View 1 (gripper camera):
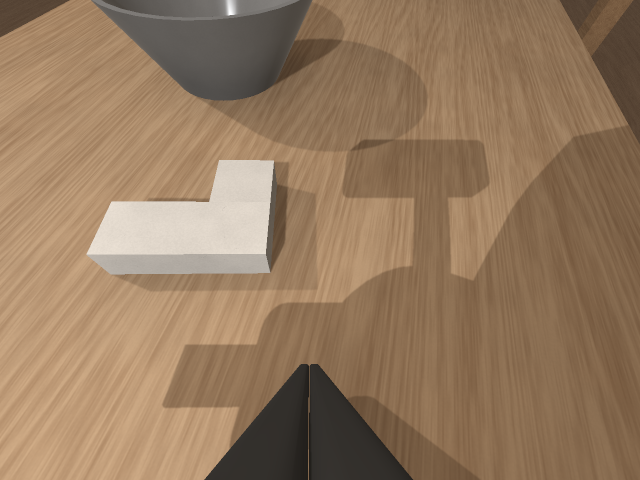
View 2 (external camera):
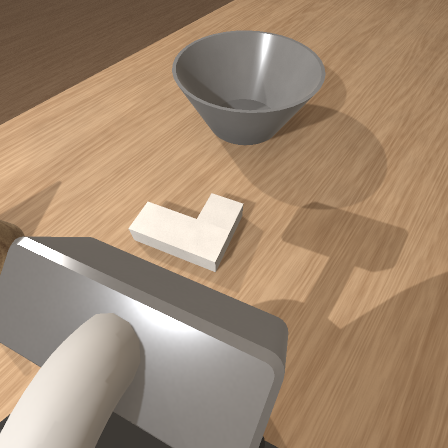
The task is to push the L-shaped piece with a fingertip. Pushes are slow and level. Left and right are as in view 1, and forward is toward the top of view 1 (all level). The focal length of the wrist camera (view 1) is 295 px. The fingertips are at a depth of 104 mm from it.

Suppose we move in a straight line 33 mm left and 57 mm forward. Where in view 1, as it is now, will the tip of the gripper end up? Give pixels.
[239, 236]

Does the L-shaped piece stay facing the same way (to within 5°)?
No.
